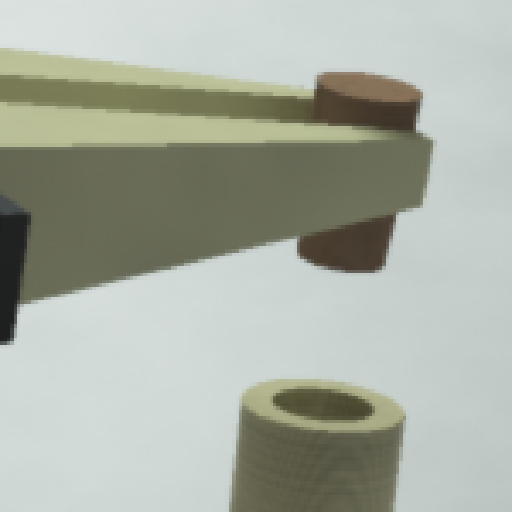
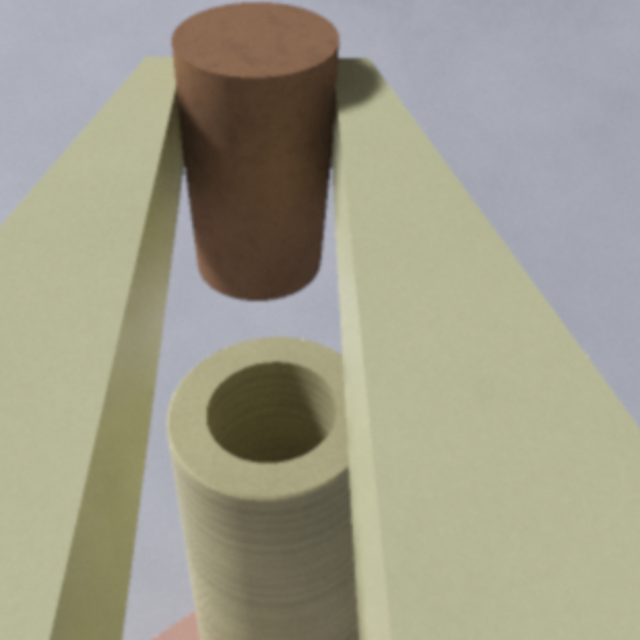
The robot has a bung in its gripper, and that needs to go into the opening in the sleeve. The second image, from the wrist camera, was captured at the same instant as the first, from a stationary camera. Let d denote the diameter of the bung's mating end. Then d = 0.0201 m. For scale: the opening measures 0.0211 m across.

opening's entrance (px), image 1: (323, 404)
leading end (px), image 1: (340, 258)
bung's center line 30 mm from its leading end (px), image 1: (364, 115)
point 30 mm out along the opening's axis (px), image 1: (340, 263)
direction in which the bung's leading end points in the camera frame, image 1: [-0.14, 0.94, 0.32]
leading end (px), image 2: (259, 260)
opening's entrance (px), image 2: (271, 409)
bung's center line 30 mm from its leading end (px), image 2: (256, 78)
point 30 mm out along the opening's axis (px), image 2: (260, 265)
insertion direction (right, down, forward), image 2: [0.04, 0.85, 0.53]
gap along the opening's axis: 31.0 mm
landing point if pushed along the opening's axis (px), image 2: (271, 410)
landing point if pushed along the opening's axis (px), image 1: (323, 404)
